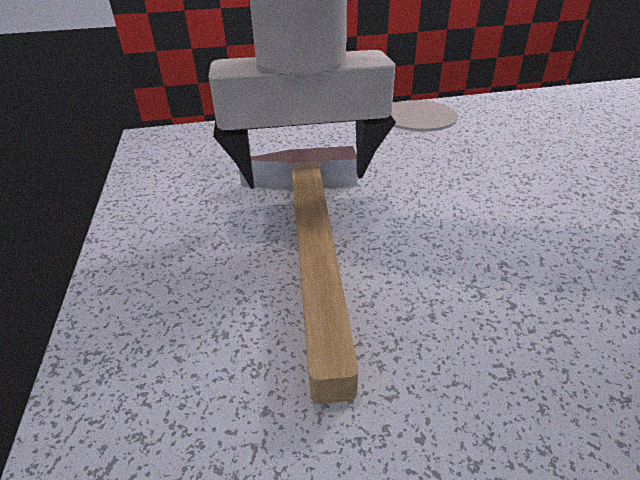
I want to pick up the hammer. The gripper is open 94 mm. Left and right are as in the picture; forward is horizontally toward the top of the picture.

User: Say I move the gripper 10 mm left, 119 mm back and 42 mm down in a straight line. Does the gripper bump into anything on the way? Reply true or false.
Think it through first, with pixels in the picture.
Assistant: Path of the gripper's tip: (306, 181) to (291, 310)
Height above the table: 31 mm to -10 mm
After 97 mm, a finger hits the table at (353, 265).
Answer: true
